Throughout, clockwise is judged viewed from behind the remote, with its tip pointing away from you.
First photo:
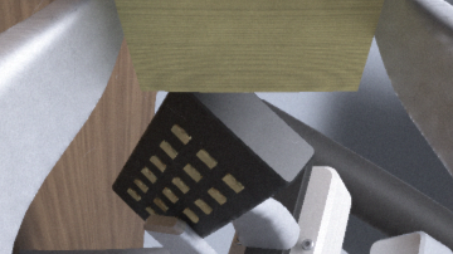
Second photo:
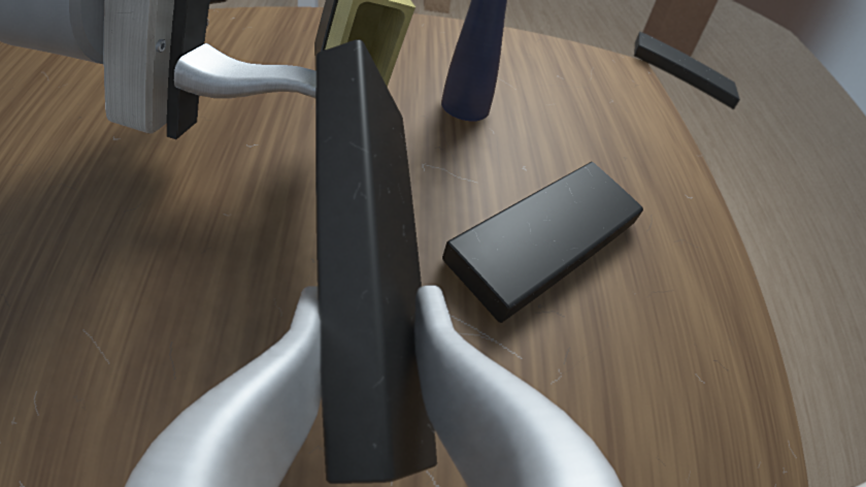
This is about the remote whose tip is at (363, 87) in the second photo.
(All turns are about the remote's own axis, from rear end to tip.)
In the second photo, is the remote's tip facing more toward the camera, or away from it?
away
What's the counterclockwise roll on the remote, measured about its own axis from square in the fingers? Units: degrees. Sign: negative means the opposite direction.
20
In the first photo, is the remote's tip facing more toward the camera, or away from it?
toward
